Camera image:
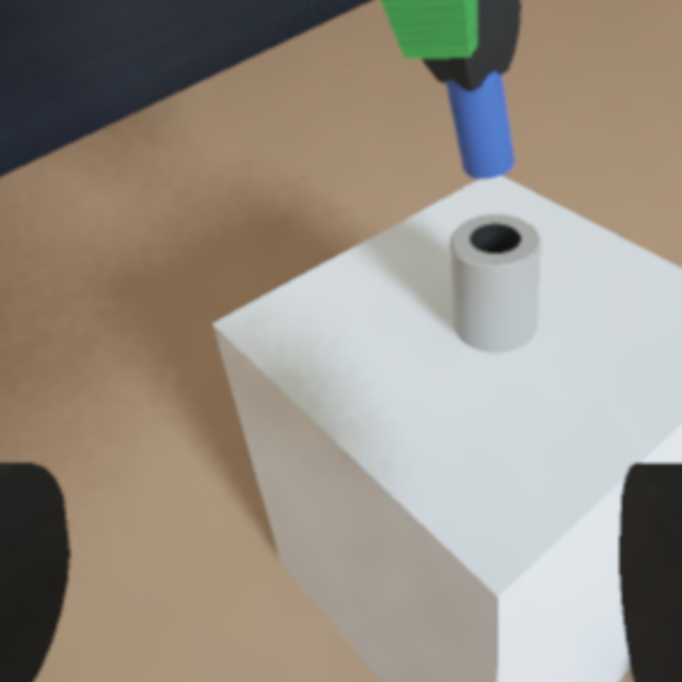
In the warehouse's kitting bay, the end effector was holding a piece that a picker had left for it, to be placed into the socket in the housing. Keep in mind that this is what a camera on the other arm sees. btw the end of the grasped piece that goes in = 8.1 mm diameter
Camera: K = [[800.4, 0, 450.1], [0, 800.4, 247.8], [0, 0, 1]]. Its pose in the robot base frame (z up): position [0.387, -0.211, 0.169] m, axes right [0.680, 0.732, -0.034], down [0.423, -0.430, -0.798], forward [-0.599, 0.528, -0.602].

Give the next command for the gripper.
Tilt the piece's top 8.3 degrees right, pivoting on its bottom. Shift the piece 1.0 mm right and 3.2 mm to the near side. Then guide it straight in.
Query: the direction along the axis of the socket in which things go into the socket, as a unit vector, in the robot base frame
[0.00, 0.00, -1.00]
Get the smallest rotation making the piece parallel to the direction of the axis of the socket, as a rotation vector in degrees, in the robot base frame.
[-6, 6, 0]
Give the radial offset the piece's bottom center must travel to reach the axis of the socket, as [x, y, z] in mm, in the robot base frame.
[3.0, -1.6, 0.0]
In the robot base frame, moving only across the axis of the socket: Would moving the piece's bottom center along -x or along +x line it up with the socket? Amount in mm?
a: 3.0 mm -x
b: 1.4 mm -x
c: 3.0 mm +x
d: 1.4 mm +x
c
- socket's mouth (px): (495, 238)
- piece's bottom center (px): (489, 165)
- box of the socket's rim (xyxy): [469, 223, 521, 254]
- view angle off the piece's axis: 59.1 degrees
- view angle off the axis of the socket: 53.6 degrees
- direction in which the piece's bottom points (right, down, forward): [0.18, 0.79, 0.59]
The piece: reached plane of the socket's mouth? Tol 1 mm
no
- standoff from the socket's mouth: 11.5 mm
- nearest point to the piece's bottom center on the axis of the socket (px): (495, 176)
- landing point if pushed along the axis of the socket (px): (489, 226)
